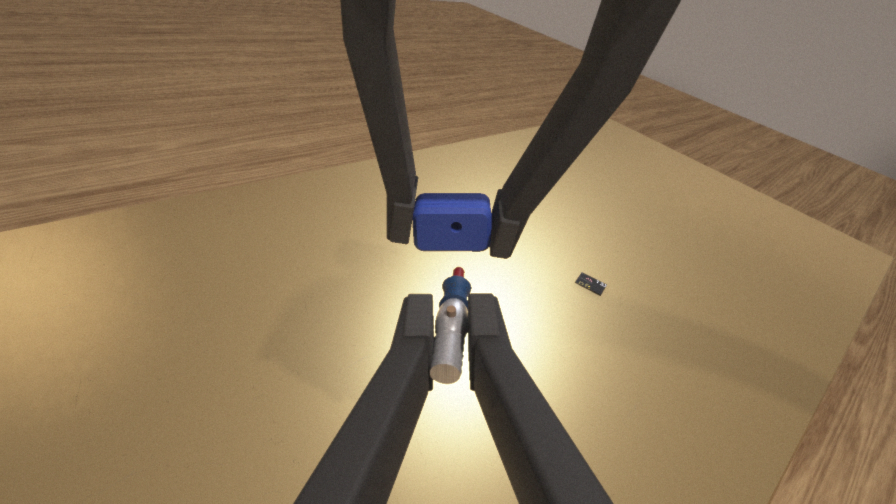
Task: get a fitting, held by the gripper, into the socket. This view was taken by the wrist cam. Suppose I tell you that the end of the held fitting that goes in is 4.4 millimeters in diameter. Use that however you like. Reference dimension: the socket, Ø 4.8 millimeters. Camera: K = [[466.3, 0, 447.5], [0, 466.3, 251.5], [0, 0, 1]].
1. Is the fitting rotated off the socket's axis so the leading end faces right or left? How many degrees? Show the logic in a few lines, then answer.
Leading end at (459, 269)
30 mm back along its center line: (451, 327)
If it were straight, that would be at (458, 322)
The difference has a component of 6.4 px left
At about 3.14 px/mm, that's 6.4 / 3.14 = 2.0 mm
Its back end leans asin(2.0 / 30) = 4° that way, so its leading end points right
=> Right, 4 deg
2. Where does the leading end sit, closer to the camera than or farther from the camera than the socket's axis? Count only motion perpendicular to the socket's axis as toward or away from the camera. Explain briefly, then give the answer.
Leading end at (459, 269), socket at (456, 227)
Gap along the axis ≈ 24.5 mm
Pushed straight in, it lands at (459, 236)
Its miss has a component of 9.5 px farther from the camera
Scale that way ≈ 2.1 px/mm
Offset = 9.5 / 2.1 = 4.5 mm
=> Farther
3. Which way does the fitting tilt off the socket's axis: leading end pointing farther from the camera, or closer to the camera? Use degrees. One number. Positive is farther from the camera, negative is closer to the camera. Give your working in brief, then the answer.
If it were straight, the fitting would be seen about 34° from end-on
It's seen about 38° from end-on
Its back end leans 38 - 34 = 4° farther from the camera, so its leading end points closer to the camera
=> -4
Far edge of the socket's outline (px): (456, 232)
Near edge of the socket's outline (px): (456, 222)
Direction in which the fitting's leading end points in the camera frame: [0.10, -0.58, 0.81]
